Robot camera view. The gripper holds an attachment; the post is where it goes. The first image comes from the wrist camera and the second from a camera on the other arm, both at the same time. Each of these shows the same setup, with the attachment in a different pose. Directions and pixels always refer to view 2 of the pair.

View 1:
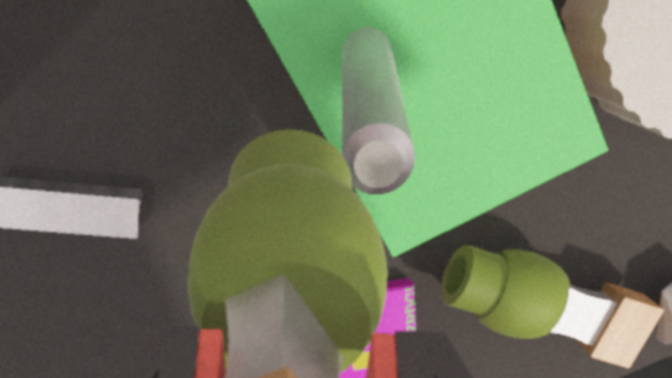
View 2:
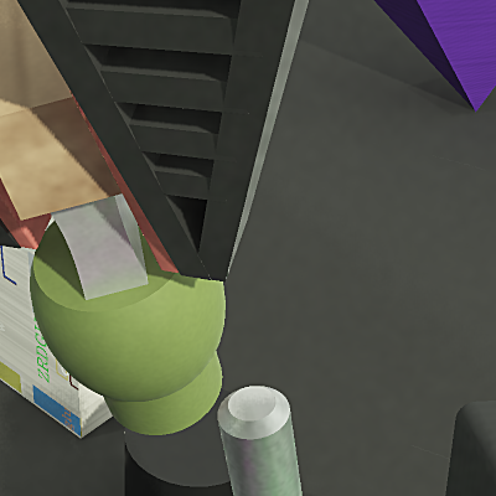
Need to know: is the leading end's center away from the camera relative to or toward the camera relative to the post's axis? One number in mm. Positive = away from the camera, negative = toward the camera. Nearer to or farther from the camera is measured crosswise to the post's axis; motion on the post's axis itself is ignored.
4.0
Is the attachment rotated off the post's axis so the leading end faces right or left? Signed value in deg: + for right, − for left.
4
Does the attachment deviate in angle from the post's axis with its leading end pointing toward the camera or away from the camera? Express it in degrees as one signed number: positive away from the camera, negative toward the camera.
11

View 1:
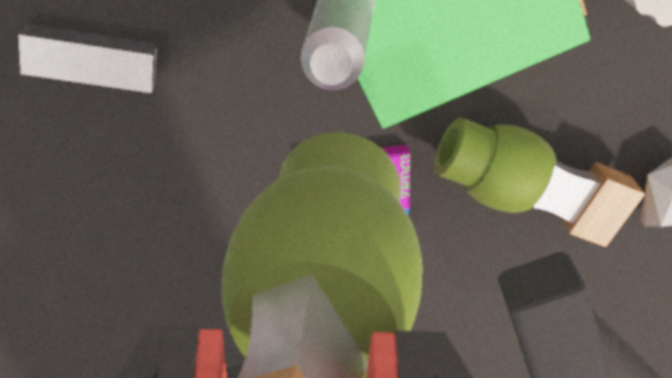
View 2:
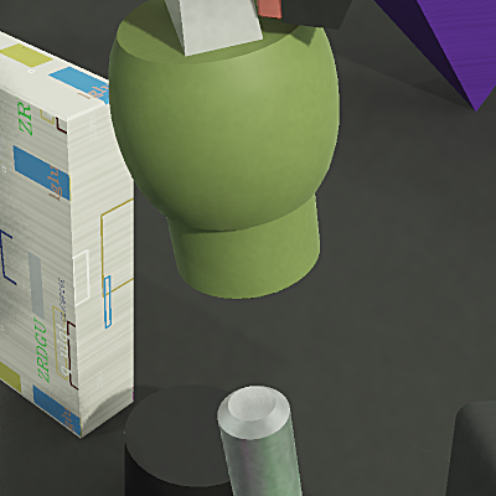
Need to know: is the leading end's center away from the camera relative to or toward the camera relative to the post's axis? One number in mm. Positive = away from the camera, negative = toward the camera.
-4.9
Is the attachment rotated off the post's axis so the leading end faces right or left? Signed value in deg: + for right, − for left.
0
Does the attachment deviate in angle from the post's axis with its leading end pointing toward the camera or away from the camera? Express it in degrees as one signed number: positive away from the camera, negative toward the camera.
0

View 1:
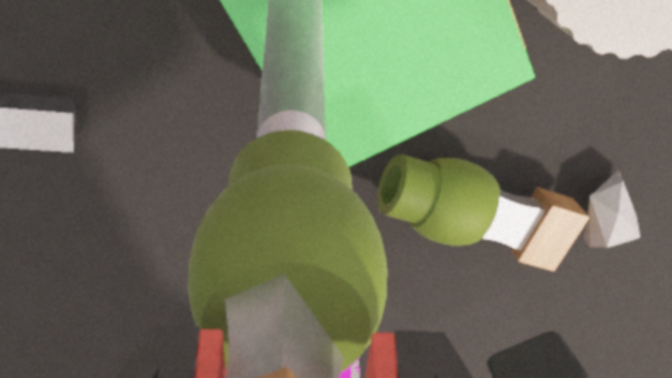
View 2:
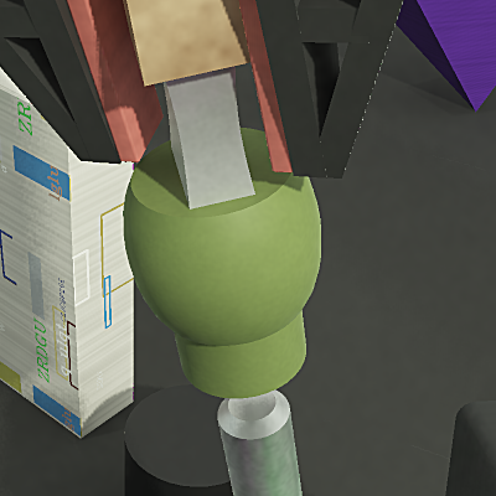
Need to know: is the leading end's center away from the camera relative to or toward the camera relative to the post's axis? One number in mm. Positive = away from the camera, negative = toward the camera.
0.0
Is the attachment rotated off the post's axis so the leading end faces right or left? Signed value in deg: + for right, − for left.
0
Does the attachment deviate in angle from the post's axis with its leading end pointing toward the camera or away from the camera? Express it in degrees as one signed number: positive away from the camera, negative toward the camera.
0

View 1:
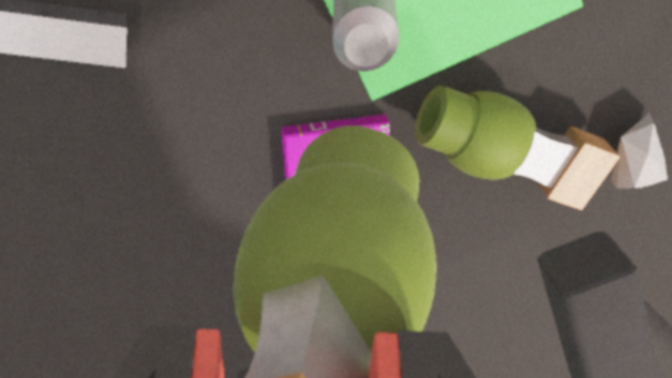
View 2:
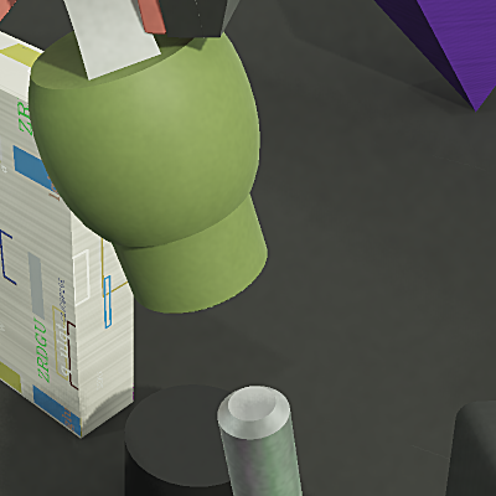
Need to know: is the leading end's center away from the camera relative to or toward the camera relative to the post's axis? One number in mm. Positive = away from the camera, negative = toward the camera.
-4.1
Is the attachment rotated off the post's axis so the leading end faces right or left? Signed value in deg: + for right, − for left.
7
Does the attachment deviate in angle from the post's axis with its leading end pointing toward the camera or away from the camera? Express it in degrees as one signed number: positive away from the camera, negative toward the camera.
-4

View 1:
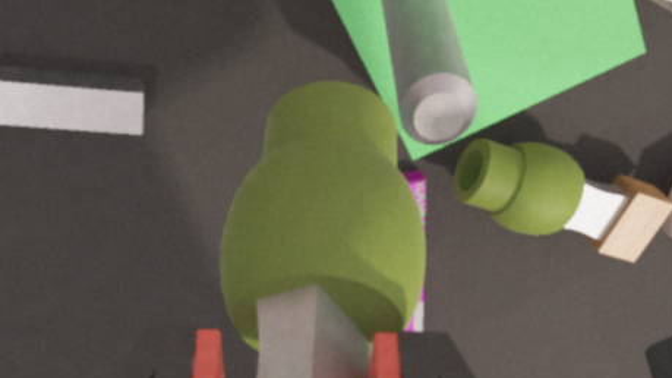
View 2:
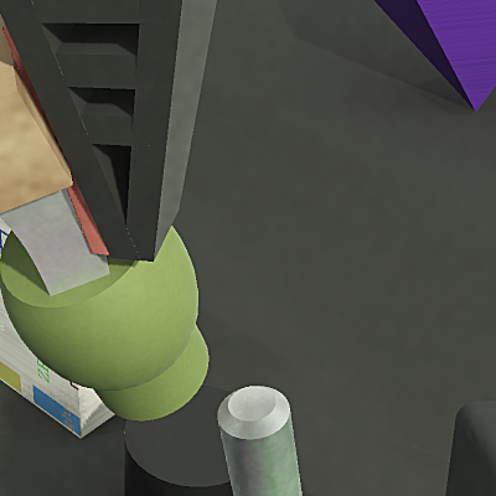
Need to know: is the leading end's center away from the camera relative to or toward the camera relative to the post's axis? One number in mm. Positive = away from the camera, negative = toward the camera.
6.5
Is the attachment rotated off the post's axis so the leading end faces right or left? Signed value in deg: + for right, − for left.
10
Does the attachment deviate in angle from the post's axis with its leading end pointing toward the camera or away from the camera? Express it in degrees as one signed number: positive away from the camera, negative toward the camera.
12

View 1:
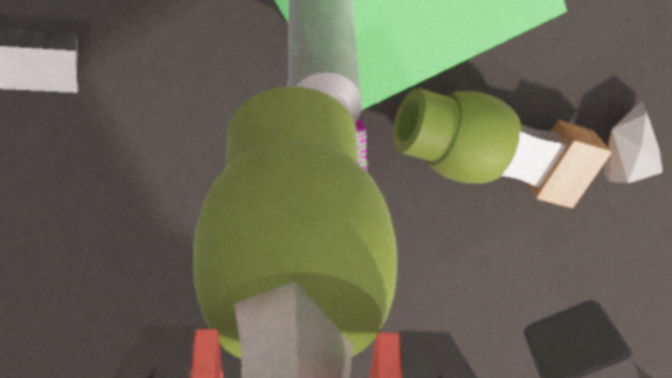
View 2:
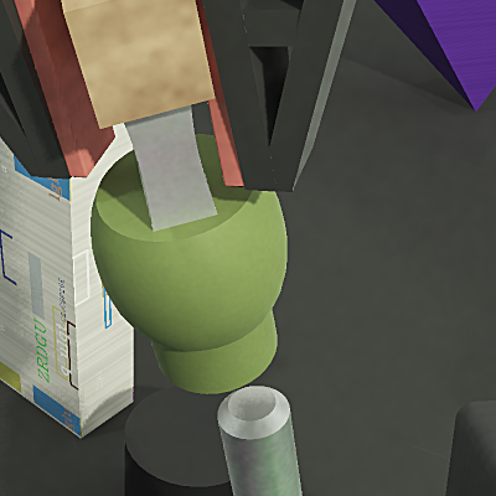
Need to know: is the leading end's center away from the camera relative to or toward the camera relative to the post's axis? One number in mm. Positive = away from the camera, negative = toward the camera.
3.7
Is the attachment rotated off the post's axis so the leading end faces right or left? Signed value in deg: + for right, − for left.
2
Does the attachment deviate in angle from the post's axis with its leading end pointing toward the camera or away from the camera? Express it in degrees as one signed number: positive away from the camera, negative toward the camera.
7
